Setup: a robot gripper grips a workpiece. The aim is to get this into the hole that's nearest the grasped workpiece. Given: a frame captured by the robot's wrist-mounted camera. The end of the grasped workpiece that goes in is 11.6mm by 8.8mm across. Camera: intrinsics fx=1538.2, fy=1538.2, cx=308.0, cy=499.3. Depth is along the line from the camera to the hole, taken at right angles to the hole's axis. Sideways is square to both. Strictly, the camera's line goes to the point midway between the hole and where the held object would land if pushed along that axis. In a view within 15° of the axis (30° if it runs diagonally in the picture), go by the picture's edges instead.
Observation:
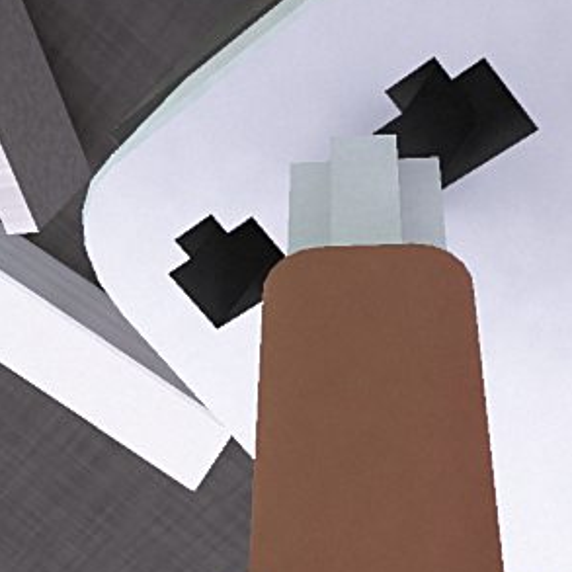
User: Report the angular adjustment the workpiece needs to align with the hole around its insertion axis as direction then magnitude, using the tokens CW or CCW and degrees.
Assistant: CCW 41
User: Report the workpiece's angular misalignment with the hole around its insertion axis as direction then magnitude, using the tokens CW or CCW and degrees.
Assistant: CW 41
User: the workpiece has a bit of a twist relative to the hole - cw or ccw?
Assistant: cw
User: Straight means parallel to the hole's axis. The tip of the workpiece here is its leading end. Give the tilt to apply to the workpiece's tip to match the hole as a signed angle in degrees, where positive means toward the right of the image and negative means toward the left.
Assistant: +20°
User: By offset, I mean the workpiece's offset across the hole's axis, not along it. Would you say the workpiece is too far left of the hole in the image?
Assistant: Yes
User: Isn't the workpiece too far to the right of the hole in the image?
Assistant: No
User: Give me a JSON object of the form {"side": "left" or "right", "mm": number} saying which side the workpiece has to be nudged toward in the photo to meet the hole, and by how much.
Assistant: {"side": "right", "mm": 3.0}
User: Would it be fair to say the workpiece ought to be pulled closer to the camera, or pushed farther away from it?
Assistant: pulled
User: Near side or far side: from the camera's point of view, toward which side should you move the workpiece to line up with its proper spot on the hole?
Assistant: Near side
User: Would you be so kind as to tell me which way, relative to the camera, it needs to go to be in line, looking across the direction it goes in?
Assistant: Toward the camera
